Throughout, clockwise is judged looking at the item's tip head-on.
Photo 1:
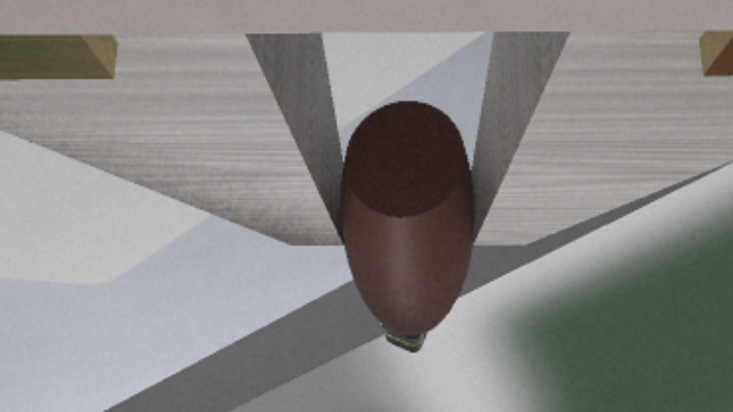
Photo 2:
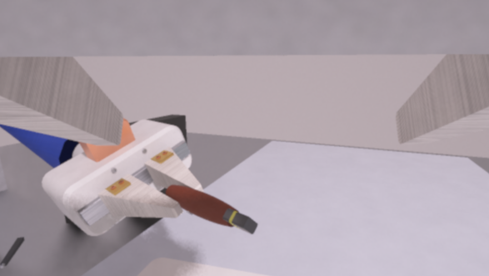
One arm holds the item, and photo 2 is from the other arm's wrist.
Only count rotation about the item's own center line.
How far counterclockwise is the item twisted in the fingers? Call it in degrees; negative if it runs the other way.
24
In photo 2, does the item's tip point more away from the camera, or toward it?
toward
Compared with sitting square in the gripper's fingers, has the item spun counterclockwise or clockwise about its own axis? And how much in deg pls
counterclockwise, 24 degrees
